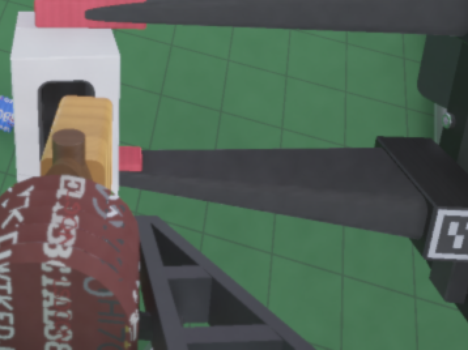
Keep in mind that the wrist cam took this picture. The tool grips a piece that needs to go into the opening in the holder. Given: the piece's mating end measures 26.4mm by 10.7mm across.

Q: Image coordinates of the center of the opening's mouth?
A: (66, 135)

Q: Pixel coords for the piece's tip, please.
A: (87, 150)

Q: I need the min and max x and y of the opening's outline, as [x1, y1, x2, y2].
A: [40, 83, 91, 183]

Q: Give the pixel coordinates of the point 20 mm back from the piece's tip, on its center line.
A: (76, 208)

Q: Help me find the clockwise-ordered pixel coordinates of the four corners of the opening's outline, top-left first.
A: (40, 84), (91, 83), (91, 182), (44, 183)

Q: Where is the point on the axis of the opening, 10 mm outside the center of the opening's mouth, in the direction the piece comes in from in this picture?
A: (68, 156)

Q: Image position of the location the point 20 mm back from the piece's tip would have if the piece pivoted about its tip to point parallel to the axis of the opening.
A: (95, 208)

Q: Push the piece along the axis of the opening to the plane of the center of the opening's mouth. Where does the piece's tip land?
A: (82, 109)

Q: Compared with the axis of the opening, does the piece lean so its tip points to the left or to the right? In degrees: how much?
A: 9.7° right

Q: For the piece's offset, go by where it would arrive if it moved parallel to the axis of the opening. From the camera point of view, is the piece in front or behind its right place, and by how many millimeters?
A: In front, 7 mm

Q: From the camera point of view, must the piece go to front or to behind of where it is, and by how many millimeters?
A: To behind, 7 mm

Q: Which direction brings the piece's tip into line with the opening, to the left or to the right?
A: left

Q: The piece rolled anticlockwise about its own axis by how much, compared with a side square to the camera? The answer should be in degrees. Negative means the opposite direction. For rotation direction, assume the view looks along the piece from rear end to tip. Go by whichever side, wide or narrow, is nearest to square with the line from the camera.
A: 9.9
